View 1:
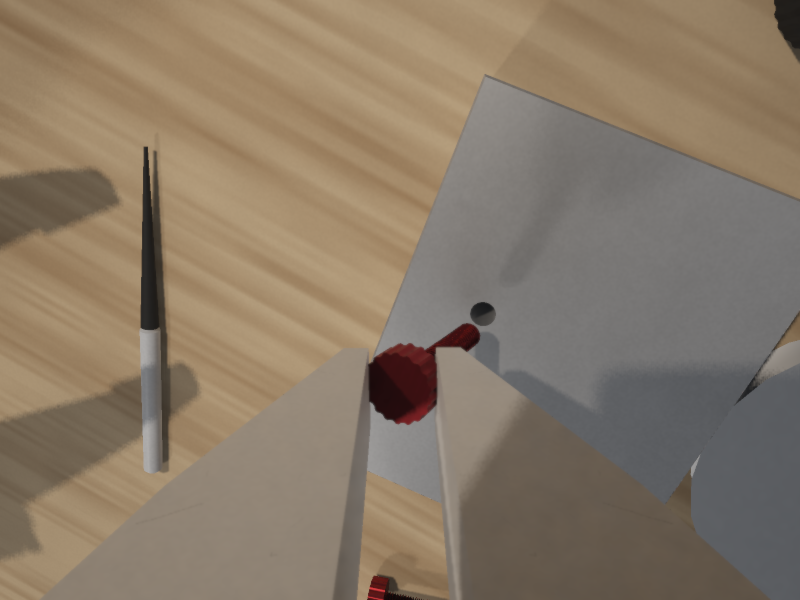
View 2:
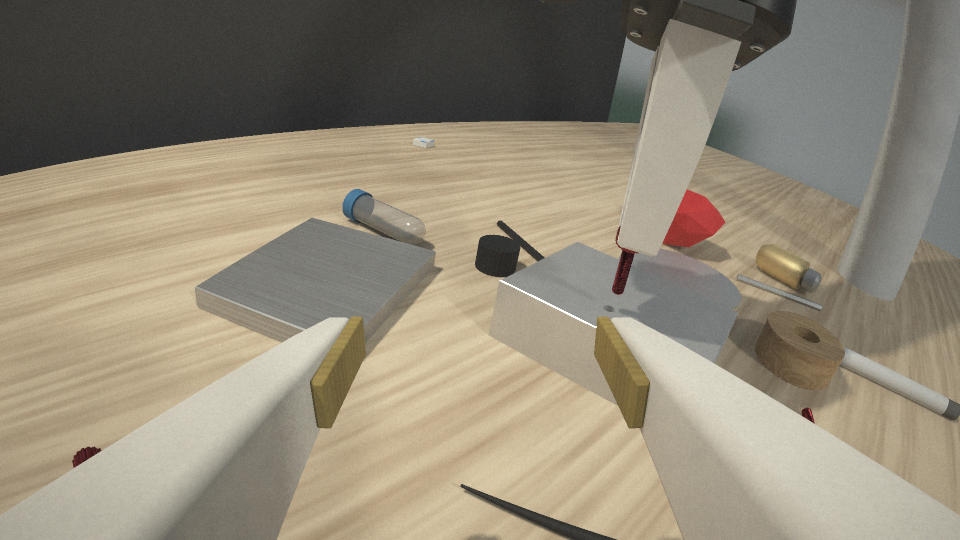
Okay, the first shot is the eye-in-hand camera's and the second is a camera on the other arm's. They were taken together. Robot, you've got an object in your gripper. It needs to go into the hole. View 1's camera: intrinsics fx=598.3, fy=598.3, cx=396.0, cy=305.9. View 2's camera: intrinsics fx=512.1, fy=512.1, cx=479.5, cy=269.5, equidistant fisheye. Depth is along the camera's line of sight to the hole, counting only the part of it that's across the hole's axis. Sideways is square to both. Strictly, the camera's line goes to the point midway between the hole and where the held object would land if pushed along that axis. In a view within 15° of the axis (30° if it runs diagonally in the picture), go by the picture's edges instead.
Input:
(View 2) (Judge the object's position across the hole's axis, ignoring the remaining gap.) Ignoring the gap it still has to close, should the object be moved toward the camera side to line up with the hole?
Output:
No
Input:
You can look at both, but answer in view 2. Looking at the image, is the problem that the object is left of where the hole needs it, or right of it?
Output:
It's right of it.
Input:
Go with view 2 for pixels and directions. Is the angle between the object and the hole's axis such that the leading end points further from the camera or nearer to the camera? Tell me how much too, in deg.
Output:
Further, 18°
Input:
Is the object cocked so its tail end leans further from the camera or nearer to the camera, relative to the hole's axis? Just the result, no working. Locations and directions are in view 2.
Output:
Nearer
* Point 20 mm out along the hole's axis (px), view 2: (622, 265)
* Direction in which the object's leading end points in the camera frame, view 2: [-0.02, 0.74, 0.68]
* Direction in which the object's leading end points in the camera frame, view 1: [0.48, -0.24, 0.84]
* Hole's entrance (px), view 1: (482, 314)
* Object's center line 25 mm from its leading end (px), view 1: (410, 378)
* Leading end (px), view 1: (468, 334)
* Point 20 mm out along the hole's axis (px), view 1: (476, 351)
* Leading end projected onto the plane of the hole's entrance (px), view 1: (472, 317)
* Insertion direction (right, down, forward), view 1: [0.19, -0.32, 0.93]
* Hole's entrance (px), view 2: (609, 308)
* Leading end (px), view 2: (617, 290)
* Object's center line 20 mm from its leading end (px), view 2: (628, 253)
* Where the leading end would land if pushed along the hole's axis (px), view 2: (610, 311)
